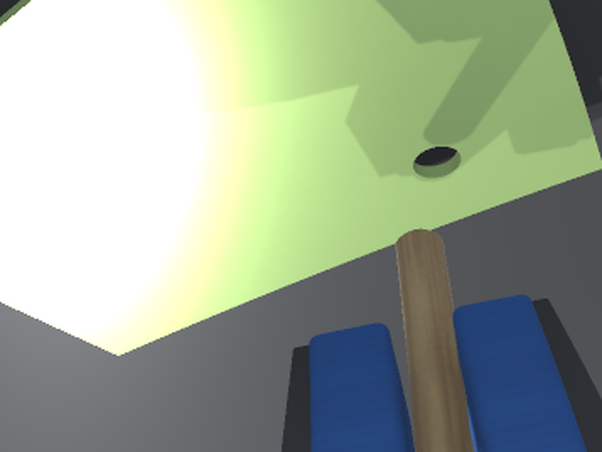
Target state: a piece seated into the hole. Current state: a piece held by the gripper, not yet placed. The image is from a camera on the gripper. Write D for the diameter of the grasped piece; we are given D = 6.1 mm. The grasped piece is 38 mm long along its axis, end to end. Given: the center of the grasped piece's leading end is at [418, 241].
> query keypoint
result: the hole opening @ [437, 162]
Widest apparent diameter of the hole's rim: 49 px
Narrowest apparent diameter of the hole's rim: 30 px
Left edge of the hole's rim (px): [413, 168]
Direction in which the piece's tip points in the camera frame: [0.00, -0.88, 0.47]
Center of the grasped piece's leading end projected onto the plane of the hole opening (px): [405, 183]
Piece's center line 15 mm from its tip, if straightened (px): [442, 347]
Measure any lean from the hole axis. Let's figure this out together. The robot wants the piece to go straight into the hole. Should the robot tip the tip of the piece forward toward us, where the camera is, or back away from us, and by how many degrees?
Forward toward us, 8.0 degrees.
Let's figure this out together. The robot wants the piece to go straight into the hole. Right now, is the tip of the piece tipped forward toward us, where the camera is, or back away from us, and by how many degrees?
Back away from us, 8.0 degrees.
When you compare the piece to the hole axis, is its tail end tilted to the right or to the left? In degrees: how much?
3.6° left
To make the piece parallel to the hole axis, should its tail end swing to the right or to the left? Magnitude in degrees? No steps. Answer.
3.6° right
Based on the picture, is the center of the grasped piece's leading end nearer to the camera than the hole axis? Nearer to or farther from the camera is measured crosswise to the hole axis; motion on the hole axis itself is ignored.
No
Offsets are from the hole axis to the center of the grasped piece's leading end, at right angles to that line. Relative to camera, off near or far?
Far
